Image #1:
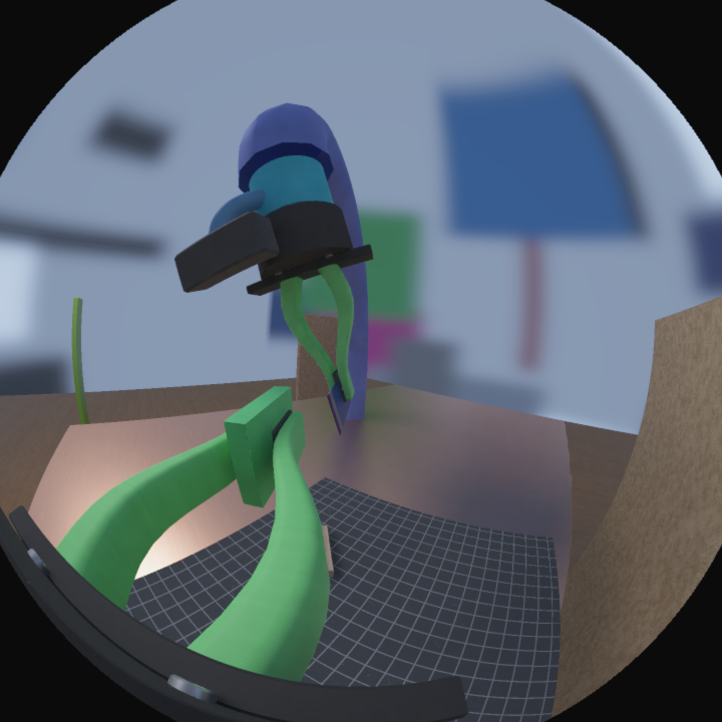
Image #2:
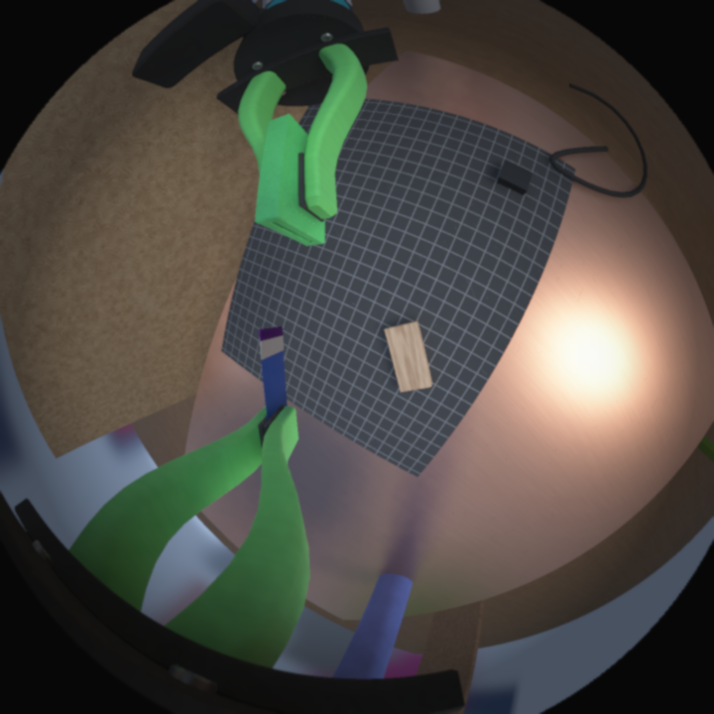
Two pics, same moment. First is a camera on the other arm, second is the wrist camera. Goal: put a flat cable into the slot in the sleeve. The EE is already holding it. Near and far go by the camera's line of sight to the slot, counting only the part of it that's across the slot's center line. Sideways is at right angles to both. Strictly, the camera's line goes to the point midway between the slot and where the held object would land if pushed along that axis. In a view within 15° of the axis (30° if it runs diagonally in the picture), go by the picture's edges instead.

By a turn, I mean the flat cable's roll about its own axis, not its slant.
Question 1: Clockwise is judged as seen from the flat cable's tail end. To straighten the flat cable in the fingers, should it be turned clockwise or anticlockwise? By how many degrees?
0°
